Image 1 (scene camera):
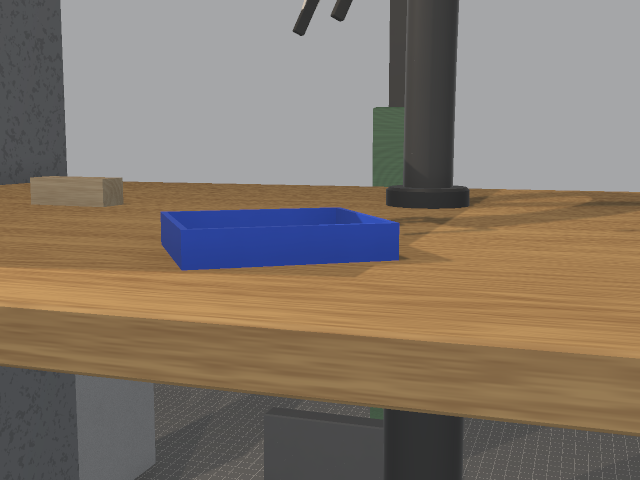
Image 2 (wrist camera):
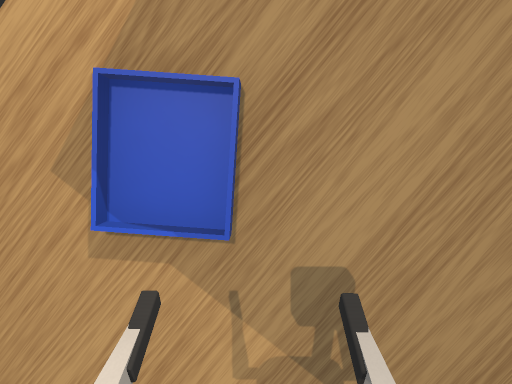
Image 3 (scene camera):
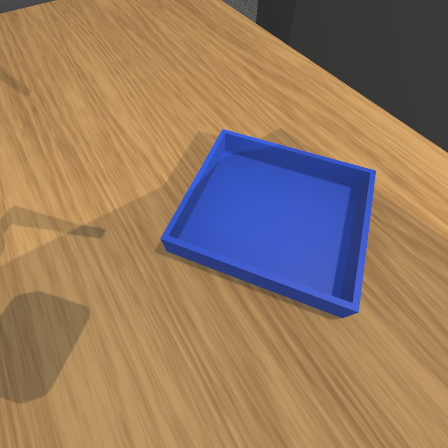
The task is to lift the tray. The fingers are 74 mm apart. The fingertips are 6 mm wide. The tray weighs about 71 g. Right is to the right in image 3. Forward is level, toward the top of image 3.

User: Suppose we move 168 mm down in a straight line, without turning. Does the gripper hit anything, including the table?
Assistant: Yes
